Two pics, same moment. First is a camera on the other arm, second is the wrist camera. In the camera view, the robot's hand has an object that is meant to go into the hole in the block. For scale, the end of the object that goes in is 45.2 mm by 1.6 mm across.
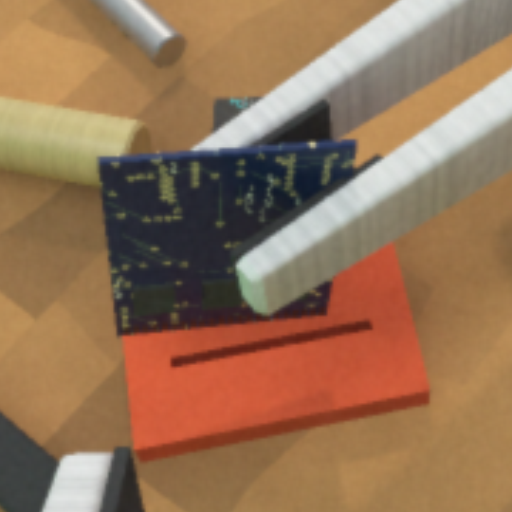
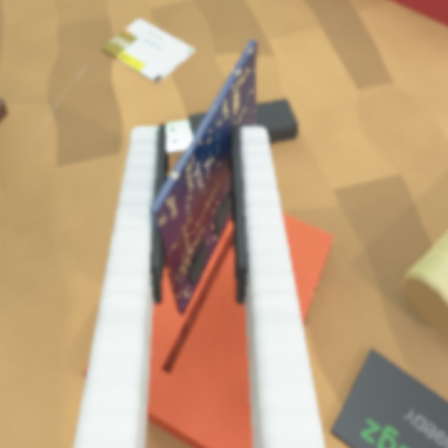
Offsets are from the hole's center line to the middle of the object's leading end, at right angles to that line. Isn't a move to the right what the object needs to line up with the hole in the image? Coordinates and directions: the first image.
Yes

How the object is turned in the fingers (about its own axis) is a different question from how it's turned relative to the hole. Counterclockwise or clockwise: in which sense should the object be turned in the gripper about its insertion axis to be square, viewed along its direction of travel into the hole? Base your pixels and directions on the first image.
Counterclockwise

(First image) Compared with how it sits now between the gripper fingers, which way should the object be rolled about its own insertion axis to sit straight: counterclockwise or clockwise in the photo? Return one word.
counterclockwise

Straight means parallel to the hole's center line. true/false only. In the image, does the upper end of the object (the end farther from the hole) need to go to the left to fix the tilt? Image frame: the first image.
true

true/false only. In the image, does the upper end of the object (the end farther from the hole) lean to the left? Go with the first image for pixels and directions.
false

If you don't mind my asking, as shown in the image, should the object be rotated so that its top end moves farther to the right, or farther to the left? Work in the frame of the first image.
Its top end should move 8° farther to the left.
